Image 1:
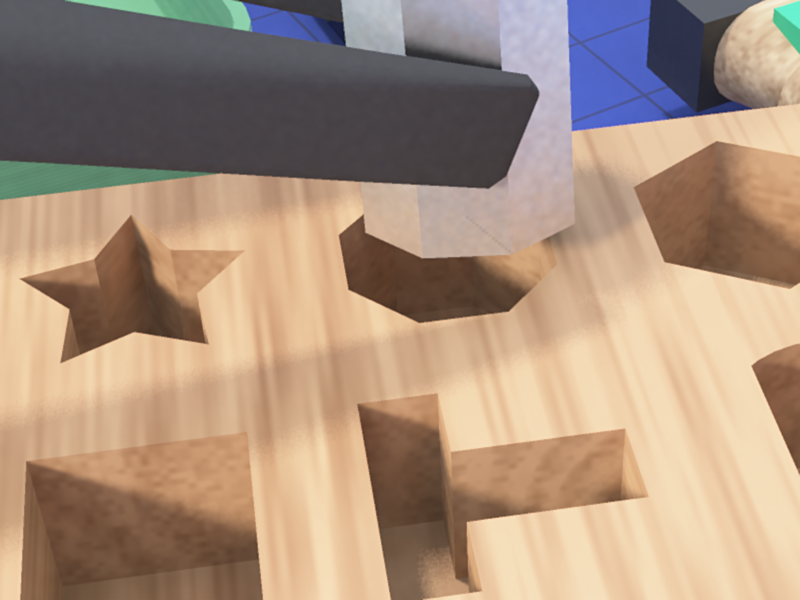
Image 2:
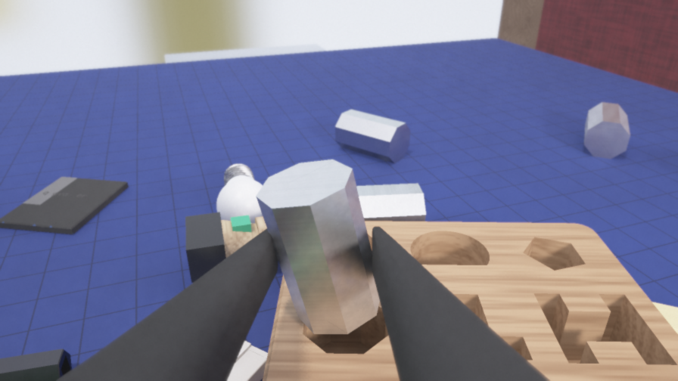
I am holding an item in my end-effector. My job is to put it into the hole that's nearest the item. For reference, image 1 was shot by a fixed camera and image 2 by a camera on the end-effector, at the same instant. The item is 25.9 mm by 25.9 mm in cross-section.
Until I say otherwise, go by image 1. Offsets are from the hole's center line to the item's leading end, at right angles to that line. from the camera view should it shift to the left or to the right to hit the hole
to the left
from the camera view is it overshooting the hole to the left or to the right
to the right
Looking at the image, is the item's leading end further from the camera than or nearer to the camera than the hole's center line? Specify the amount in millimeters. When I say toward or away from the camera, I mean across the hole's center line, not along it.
2.5 mm further
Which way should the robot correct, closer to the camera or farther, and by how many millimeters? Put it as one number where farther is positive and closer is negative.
-2.5 mm
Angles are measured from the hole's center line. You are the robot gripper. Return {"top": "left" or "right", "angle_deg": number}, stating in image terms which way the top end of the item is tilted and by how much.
{"top": "left", "angle_deg": 2}
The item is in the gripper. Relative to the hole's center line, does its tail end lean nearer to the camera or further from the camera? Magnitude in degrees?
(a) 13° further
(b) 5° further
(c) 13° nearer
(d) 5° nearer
a
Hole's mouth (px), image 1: [446, 249]
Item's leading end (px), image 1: [471, 209]
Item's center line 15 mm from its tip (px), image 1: [463, 98]
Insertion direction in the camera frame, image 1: [0.05, 0.75, 0.66]
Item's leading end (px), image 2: [339, 304]
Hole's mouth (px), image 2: [345, 322]
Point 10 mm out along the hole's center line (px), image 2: [345, 297]
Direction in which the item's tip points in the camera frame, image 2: [0.22, 0.86, 0.46]
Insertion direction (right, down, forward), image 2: [0.00, 0.88, 0.47]
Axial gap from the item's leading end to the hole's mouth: 4.4 mm
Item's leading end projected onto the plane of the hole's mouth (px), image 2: [339, 314]
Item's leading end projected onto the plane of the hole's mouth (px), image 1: [471, 236]
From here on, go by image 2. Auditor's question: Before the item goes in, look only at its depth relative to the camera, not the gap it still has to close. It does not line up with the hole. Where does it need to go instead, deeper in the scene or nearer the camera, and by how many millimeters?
Nearer the camera, 3.6 mm
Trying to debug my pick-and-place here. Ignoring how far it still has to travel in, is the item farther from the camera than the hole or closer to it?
Farther
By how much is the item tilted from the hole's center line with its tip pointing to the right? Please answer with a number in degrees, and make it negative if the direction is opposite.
13
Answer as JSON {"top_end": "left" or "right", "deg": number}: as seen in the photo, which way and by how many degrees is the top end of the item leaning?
{"top_end": "left", "deg": 13}
